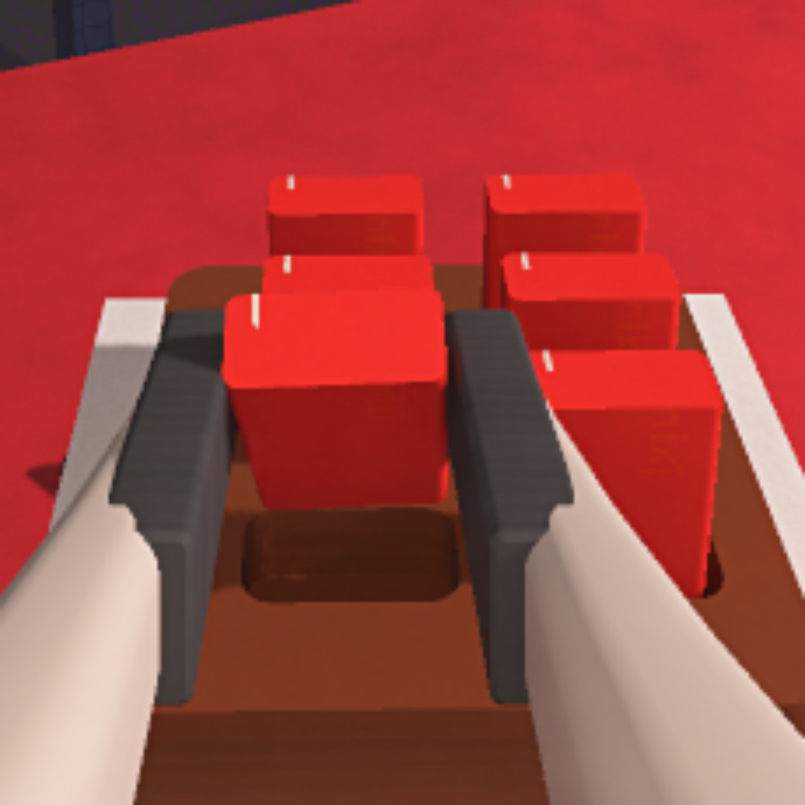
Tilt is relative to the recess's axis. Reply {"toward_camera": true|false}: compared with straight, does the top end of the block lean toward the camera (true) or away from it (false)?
{"toward_camera": true}

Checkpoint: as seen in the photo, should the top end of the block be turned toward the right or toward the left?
right

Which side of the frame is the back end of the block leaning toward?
Left
